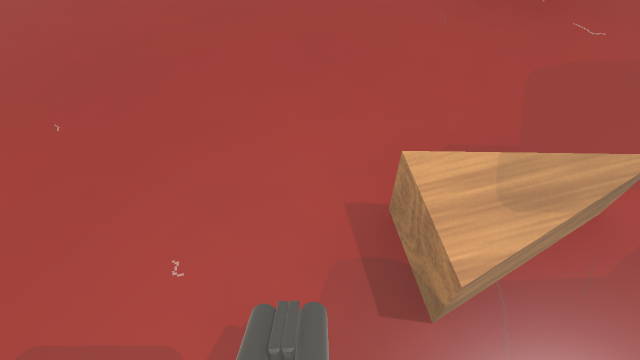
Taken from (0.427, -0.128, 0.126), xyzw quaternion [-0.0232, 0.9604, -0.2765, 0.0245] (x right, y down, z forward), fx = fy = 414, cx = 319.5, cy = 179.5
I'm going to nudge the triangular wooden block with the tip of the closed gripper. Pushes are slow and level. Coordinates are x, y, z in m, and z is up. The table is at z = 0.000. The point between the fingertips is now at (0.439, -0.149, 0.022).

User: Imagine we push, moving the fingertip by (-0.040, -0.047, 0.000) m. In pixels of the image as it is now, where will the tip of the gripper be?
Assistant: (439, 177)

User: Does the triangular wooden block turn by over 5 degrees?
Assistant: Yes.
